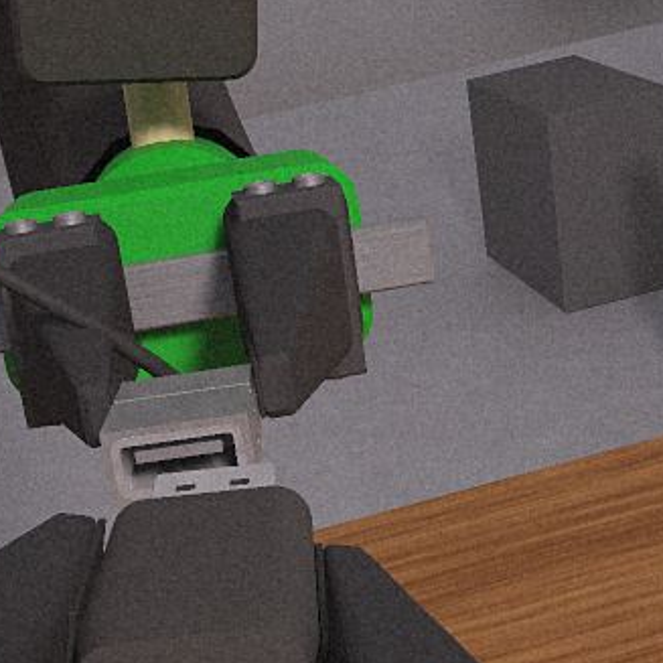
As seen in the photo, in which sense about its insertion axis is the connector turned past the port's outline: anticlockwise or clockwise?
clockwise

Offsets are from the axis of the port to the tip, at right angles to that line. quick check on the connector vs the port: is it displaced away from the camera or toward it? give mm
toward the camera, 1 mm

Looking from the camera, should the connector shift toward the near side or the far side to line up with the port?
Far side

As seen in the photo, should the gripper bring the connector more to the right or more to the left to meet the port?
It should bring it more to the left.

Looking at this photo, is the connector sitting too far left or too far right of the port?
It's sitting too far right.

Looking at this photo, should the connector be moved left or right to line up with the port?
It should be moved left.

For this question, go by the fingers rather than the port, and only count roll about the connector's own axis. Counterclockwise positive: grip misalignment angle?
+14°
